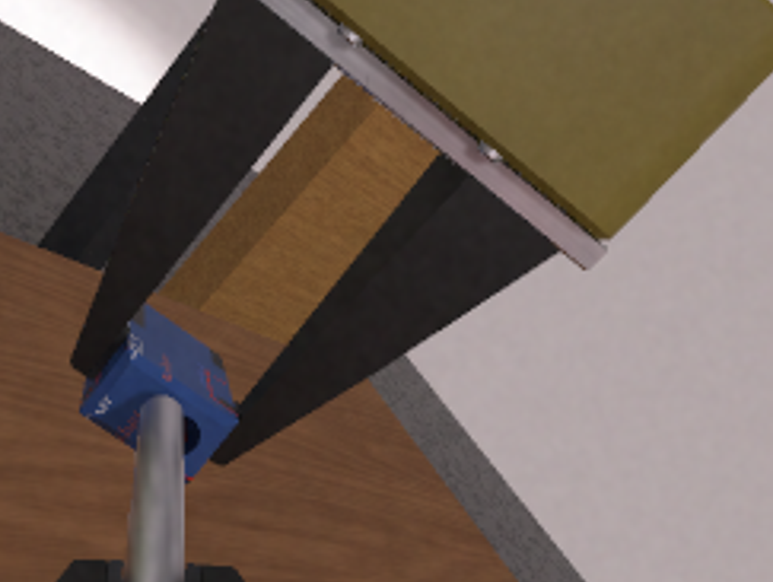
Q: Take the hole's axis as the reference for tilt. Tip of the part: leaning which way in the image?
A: Right

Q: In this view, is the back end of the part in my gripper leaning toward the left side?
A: Yes

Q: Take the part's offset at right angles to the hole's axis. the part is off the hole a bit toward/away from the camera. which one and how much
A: toward, 7.0 mm

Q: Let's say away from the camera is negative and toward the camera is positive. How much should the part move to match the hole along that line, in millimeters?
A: -7.0 mm

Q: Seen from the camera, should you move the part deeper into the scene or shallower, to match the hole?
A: Deeper

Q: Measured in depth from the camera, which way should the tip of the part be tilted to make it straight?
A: Away from the camera

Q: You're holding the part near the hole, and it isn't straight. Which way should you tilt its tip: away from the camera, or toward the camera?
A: away

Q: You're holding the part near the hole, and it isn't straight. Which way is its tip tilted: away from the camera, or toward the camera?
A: toward

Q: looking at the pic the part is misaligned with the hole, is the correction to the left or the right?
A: to the right
